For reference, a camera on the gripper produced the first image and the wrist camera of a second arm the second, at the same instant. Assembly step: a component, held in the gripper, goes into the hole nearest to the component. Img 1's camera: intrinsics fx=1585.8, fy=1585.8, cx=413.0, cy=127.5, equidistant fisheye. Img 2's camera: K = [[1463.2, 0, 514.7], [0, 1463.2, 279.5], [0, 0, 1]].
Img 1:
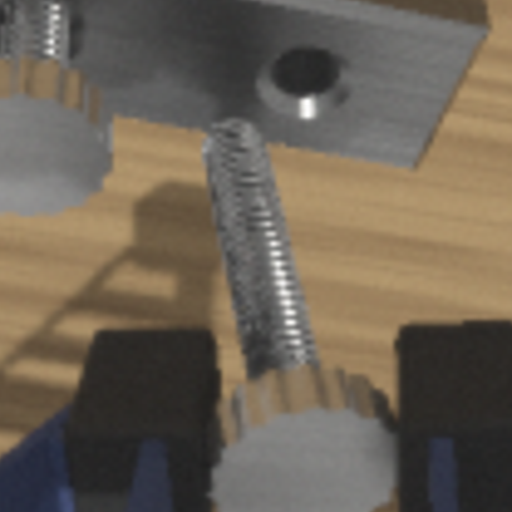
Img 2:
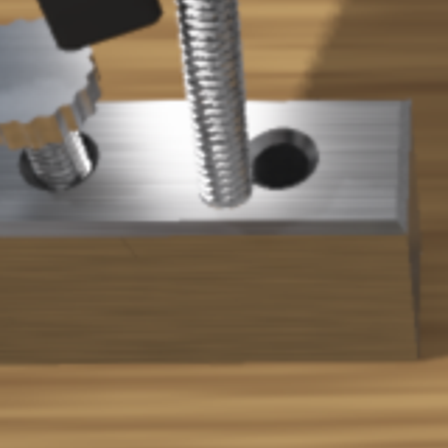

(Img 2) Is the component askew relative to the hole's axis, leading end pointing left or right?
Left
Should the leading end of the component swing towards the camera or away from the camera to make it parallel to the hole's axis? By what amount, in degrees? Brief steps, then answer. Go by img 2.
If it were straight, the component would be seen about 38° from end-on
It's seen about 47° from end-on
Its back end leans 47 - 38 = 9° away from the camera, so its leading end points towards the camera
So: 9° away
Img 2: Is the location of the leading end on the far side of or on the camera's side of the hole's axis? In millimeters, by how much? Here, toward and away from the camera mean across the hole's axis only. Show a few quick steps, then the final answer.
Img 2: leading end at (225, 192), hole at (279, 158)
Img 1: leading end at (233, 144), hole at (305, 82)
Let g be the gap along the axis, d the offset away from img 2's camera, and s the offset to the right in img 2
s ≈ -6.5 mm
In img 2 it looks -2.5 mm out along the axis: 0.62 g + 0.78 d + 0.02 s = -2.5
In img 1 it looks 5.1 mm out along the axis: 0.7 g - 0.71 d + 0.07 s = 5.1
Solving: g = 2.7 mm, d = -5.2 mm
So: 5.2 mm to the camera's side
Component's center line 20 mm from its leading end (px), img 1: (265, 291)
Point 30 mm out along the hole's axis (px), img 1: (326, 353)
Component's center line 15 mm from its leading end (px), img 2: (215, 82)
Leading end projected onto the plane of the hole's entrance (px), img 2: (229, 206)
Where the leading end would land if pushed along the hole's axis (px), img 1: (232, 122)
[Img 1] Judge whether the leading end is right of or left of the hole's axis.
Left
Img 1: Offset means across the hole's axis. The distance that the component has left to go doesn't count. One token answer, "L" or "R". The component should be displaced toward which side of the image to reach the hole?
R
